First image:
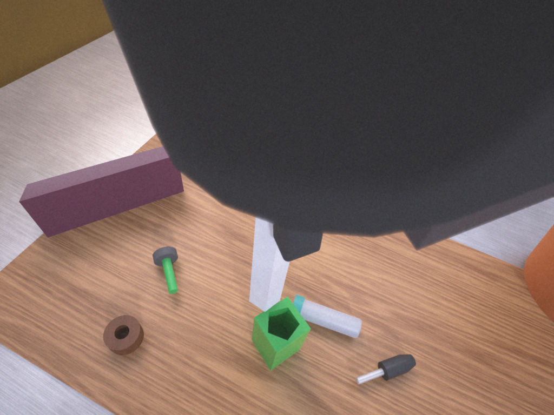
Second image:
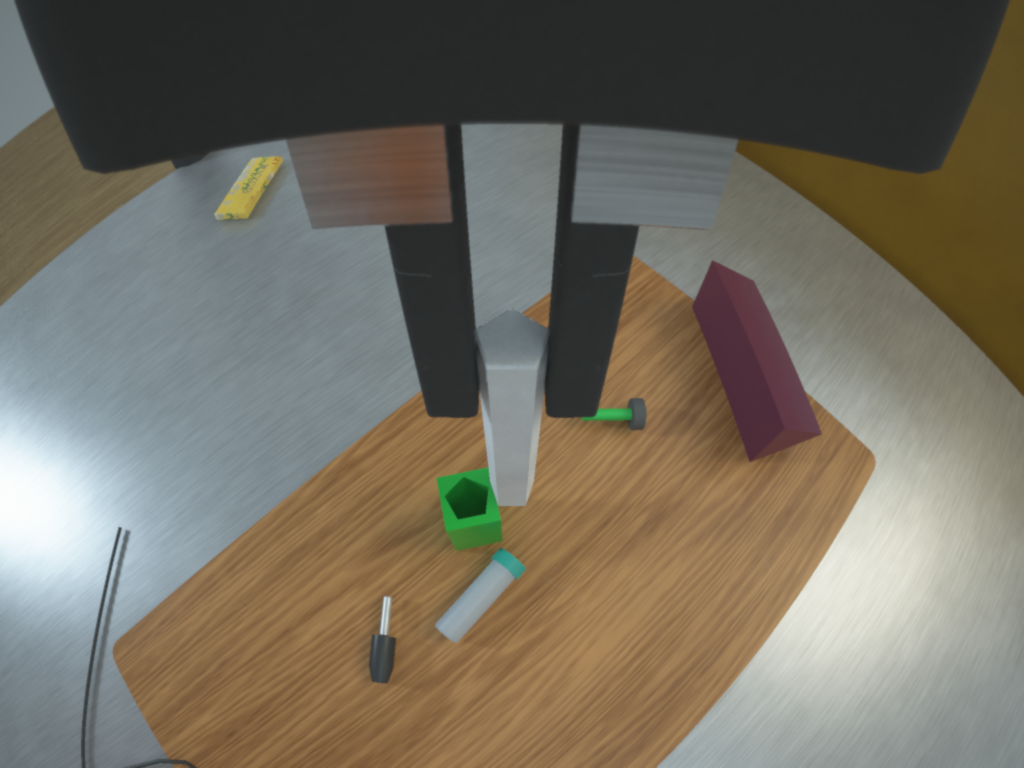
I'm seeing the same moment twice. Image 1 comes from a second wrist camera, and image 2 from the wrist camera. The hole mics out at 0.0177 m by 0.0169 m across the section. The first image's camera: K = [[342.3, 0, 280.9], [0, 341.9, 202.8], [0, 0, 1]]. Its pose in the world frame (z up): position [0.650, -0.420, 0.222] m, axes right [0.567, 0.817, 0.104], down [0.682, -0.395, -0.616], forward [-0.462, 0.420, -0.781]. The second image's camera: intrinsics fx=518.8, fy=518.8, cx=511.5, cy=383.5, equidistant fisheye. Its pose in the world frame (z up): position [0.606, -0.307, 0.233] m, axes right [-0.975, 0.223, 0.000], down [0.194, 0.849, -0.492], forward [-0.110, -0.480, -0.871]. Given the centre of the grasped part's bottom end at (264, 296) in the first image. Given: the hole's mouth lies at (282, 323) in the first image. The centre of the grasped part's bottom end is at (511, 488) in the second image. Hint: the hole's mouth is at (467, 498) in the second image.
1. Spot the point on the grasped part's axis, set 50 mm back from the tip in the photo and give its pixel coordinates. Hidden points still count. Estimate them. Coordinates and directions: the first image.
(271, 251)

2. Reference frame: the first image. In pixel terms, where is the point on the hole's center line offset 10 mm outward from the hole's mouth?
(284, 316)

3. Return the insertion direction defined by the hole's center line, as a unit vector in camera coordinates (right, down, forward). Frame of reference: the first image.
[-0.10, 0.62, 0.78]

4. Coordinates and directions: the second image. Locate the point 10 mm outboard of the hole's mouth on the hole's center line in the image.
(465, 490)

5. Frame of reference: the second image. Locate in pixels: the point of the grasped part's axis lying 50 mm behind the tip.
(511, 437)

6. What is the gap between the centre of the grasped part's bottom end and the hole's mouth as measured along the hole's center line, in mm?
0.2 mm

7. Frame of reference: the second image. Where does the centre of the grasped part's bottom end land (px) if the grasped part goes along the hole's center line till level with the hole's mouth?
(511, 488)

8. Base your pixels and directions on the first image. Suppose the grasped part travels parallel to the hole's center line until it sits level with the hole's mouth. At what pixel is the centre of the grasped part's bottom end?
(264, 296)

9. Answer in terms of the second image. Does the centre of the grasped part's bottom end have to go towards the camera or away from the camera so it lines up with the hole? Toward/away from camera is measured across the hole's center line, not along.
towards

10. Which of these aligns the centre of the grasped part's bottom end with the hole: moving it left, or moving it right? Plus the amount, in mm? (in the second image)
left, 17.5 mm

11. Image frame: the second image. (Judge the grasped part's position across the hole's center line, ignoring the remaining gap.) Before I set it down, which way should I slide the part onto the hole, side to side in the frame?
Left

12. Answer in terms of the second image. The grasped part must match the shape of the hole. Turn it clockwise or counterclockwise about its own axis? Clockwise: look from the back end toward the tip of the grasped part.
counterclockwise

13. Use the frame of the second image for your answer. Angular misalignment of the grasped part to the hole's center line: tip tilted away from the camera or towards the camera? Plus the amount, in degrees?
0.0°

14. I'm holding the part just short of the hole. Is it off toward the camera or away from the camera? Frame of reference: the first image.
It's off away from the camera.

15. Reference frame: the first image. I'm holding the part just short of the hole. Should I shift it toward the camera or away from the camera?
I should shift it toward the camera.
